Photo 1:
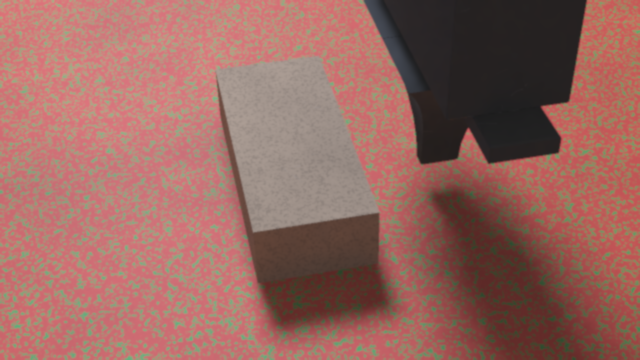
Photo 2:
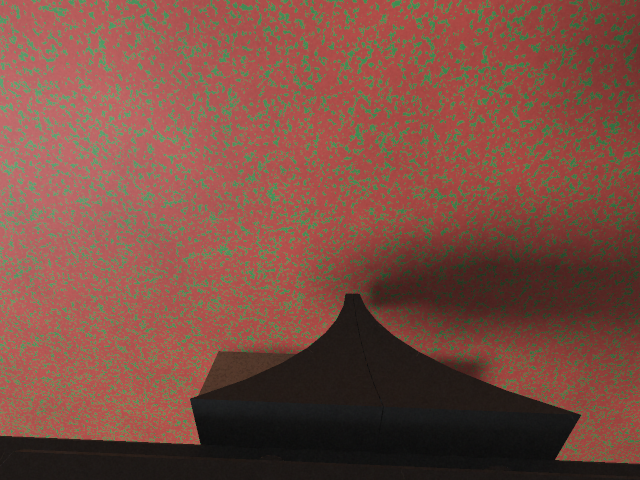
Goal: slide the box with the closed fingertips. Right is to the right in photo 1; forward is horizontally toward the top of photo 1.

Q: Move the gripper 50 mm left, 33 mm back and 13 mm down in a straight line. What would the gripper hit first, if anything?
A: The box
